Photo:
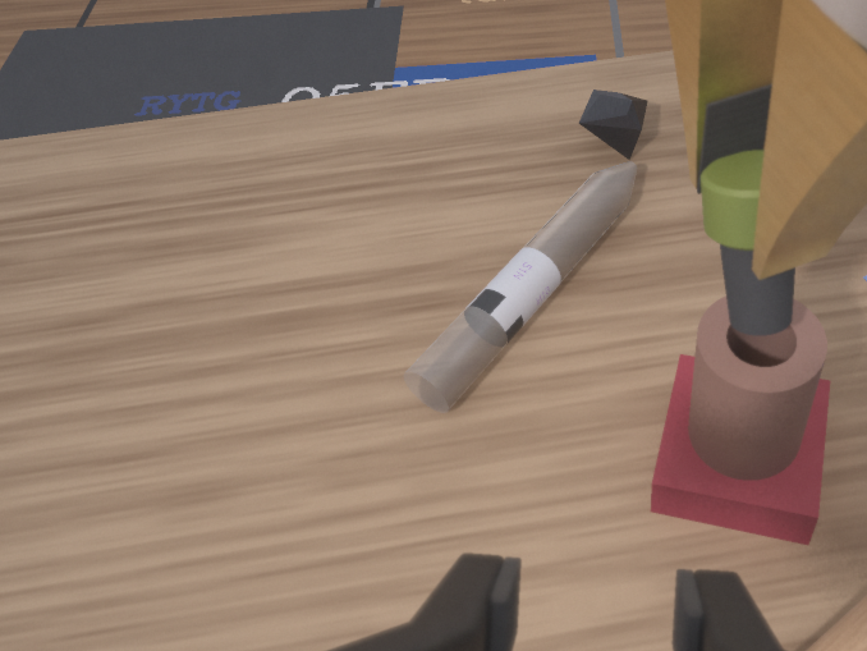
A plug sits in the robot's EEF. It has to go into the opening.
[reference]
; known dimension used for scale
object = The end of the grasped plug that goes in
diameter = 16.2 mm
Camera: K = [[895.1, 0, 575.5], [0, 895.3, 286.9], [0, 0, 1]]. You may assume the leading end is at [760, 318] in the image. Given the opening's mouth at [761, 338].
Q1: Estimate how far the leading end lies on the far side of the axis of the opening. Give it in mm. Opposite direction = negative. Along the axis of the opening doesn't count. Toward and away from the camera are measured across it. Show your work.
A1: Leading end at [760, 318], opening at [761, 338]
Gap along the axis ≈ 9.7 mm
Pushed straight in, it lands at [755, 344]
Its miss has a component of 6.6 px closer to the camera
Scale that way ≈ 3.37 px/mm
Offset = 6.6 / 3.37 = 2.0 mm
Answer: -2.0
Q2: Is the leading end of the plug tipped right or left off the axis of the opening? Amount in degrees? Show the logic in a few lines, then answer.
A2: Leading end at [760, 318]
30 mm back along its center line: [756, 198]
If it were straight, that would be at [777, 226]
The difference has a component of 26.1 px left
At about 4.96 px/mm, that's 26.1 / 4.96 = 5.3 mm
Its top leans asin(5.3 / 30) = 10° that way, so its leading end points right
Answer: 10 deg right
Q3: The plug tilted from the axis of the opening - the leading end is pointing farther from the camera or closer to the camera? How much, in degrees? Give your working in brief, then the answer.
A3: If it were straight, the plug would be seen about 39° from end-on
It's seen about 57° from end-on
Its top leans 57 - 39 = 18° farther from the camera, so its leading end points closer to the camera
Answer: 18 deg closer
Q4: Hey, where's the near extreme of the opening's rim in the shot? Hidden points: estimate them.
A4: [756, 366]
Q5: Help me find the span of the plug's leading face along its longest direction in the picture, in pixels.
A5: 63
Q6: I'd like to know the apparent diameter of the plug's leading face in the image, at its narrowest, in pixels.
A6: 33
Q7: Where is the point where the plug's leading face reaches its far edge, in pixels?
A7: [765, 302]
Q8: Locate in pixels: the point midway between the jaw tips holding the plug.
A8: [755, 220]
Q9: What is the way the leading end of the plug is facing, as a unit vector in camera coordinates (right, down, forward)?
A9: [0.13, 0.86, 0.50]
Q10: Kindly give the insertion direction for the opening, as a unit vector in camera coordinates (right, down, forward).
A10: [0.04, 0.65, 0.76]
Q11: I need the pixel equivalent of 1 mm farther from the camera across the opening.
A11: 3.4
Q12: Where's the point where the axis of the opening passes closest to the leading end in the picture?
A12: [766, 312]
